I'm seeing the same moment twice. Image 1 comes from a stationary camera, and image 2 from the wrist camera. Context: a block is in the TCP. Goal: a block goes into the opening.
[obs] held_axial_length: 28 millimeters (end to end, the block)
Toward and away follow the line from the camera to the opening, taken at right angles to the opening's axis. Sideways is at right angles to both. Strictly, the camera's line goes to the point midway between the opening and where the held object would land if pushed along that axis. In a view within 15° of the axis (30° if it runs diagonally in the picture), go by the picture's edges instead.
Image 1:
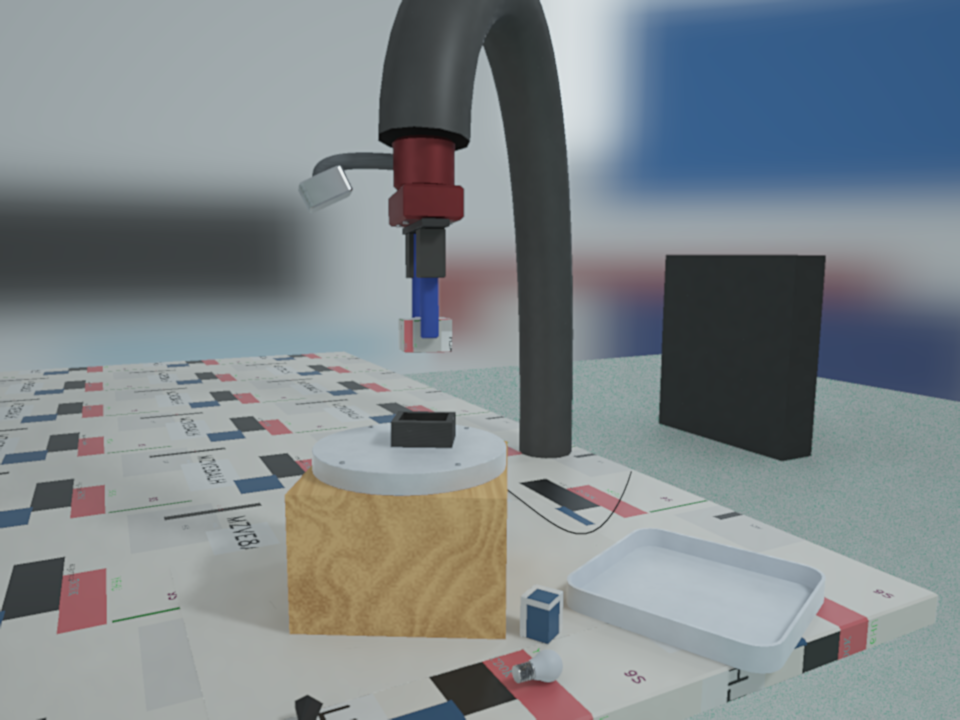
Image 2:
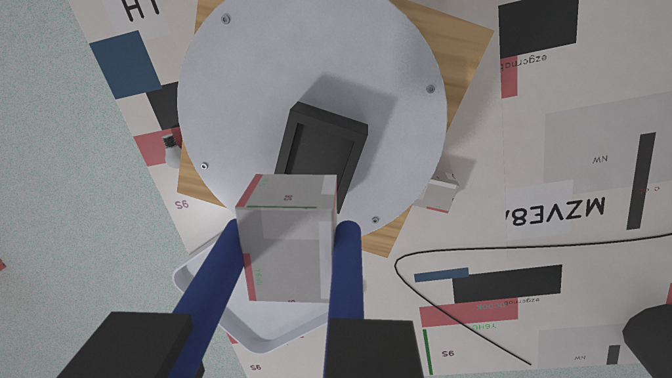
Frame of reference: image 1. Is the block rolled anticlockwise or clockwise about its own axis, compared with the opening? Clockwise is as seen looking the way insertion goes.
anticlockwise

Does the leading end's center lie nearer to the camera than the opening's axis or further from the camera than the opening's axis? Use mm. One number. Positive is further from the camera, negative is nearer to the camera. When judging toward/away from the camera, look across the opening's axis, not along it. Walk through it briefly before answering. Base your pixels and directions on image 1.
Image 1: leading end at (424, 351), opening at (424, 416)
Image 2: leading end at (298, 217), opening at (316, 165)
Let g be the gap along the axis, d the offset away from image 1's camera, and s the offset to the right in image 1
s ≈ 0.9 mm
In image 1 it looks 56.3 mm out along the axis: 0.98 g + 0.22 d = 56.3
In image 2 it looks 1.4 mm across the axis (right is positive): 0.98 d + 0.18 s = 1.4
Solving: g = 57.2 mm, d = 1.3 mm
Answer: 1.3
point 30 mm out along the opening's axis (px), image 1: (424, 382)
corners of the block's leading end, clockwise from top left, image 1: (399, 350), (443, 349), (450, 352), (405, 353)
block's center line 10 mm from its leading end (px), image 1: (424, 339)
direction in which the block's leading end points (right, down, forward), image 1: [0.00, 1.00, 0.10]
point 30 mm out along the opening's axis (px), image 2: (307, 187)
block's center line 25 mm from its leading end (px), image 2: (288, 254)
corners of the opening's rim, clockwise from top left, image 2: (297, 122), (354, 141), (332, 203), (280, 187)
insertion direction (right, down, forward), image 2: [0.09, -0.43, 0.90]
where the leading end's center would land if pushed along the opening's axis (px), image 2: (317, 167)
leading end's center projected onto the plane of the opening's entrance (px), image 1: (425, 416)
